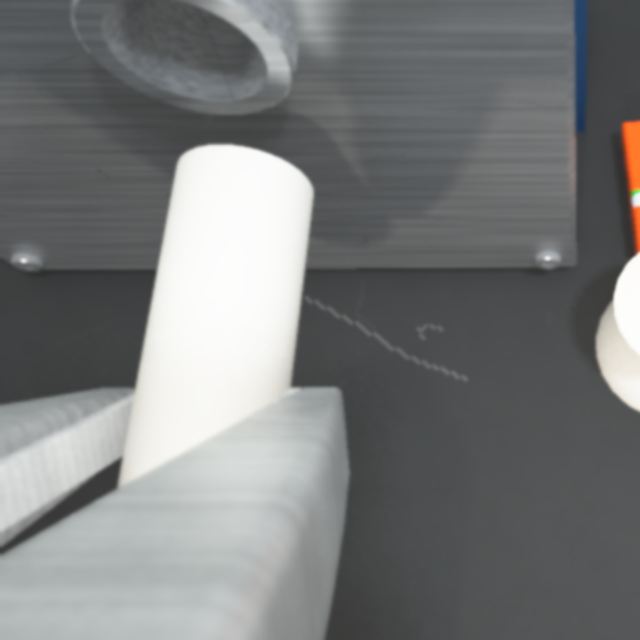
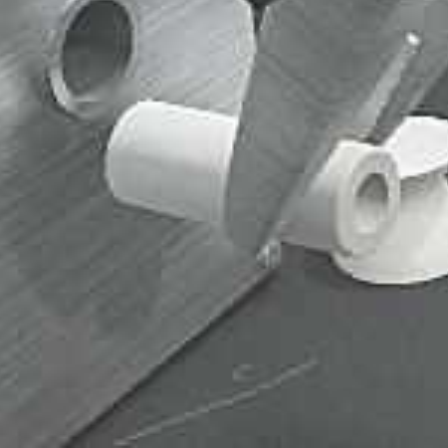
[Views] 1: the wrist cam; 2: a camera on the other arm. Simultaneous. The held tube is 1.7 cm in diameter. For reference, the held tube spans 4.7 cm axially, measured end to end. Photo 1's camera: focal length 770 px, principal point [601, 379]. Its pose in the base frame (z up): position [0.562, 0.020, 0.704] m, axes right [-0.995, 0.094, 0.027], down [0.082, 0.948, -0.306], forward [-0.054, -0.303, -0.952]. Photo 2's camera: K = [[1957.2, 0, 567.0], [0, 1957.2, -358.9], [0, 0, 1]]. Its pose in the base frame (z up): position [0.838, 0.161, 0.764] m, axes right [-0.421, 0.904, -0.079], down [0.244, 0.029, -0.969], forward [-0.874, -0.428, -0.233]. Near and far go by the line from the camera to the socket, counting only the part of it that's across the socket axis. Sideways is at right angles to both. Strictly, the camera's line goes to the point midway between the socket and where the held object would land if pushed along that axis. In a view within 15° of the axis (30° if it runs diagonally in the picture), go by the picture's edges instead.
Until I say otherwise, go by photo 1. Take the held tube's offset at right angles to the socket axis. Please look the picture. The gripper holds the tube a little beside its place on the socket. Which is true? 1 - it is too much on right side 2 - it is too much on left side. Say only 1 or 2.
1

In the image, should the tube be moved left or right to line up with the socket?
Left

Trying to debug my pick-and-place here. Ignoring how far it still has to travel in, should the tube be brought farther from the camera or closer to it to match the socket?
Closer

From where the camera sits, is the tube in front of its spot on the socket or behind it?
behind

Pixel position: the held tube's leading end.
[247, 182]

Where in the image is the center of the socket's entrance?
[188, 54]

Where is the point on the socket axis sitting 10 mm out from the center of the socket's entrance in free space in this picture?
[175, 126]

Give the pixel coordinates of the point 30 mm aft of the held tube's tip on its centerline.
[215, 391]

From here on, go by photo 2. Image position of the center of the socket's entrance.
[97, 49]

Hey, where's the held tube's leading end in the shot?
[141, 152]

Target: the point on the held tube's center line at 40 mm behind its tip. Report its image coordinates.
[333, 194]

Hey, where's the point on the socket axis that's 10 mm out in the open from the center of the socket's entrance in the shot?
[143, 58]

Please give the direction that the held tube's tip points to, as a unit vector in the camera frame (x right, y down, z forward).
[-0.87, -0.04, 0.50]

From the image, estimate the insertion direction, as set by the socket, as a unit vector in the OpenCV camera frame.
[-0.87, -0.05, 0.49]

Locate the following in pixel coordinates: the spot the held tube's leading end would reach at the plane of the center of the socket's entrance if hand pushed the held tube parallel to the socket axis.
[113, 145]

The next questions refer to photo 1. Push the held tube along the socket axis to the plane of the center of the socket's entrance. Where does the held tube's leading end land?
[252, 144]

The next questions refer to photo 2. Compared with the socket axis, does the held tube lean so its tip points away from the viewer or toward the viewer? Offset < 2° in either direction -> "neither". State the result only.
neither
